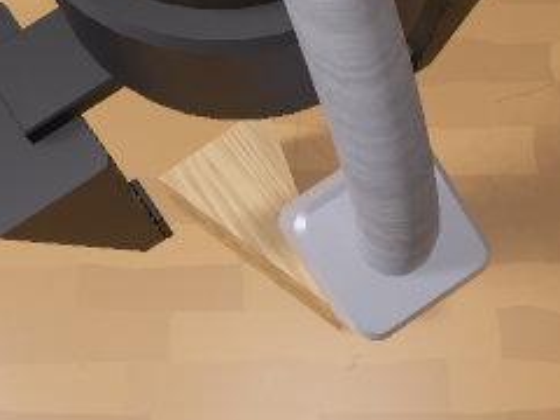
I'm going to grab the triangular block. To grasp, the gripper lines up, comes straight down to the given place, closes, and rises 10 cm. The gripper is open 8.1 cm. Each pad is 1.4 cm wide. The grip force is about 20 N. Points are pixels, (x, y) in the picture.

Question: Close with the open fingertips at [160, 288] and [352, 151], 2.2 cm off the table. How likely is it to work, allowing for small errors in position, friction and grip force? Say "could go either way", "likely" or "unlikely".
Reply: likely
